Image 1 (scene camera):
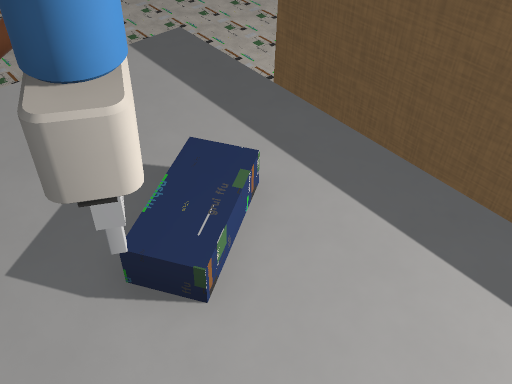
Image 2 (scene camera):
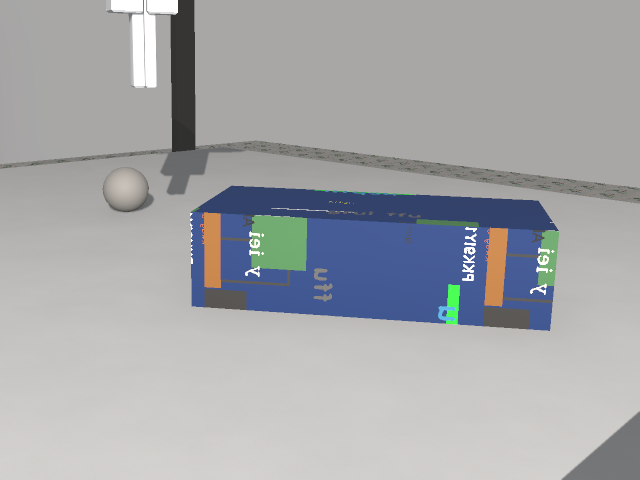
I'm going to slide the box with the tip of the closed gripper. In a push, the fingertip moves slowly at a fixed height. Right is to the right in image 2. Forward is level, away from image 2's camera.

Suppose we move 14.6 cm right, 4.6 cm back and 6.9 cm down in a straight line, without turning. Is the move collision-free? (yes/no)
no
